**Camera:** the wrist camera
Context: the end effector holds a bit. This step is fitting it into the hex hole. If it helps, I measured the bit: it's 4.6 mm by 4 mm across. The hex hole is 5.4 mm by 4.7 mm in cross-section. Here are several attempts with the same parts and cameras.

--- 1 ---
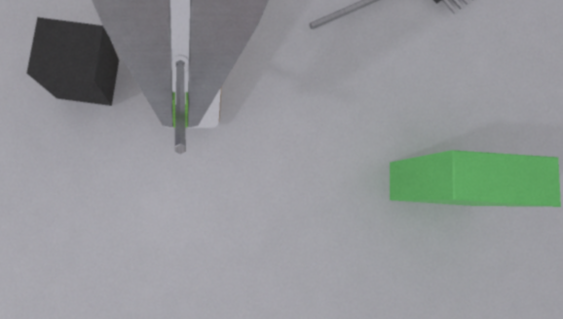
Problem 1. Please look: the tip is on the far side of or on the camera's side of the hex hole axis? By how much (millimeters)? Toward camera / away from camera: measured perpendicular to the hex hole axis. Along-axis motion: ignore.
0.0 mm
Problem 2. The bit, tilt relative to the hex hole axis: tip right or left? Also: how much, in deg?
0 degrees
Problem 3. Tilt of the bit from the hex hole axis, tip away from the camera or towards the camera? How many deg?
0 degrees
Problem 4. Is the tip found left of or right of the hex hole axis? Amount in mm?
0.0 mm
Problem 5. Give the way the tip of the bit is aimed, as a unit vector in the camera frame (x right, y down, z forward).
[0.00, -0.56, 0.83]

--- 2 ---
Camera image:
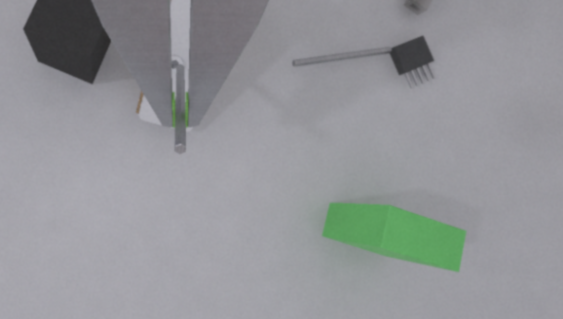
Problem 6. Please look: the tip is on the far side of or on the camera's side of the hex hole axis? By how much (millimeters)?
Camera's side, 2.2 mm
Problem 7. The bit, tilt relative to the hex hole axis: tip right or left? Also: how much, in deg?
0 degrees
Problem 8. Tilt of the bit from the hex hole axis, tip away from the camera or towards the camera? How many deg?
0 degrees
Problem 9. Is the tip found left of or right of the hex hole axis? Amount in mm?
Right, 3.0 mm
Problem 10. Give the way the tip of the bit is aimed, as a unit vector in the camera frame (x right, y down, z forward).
[0.00, -0.56, 0.83]
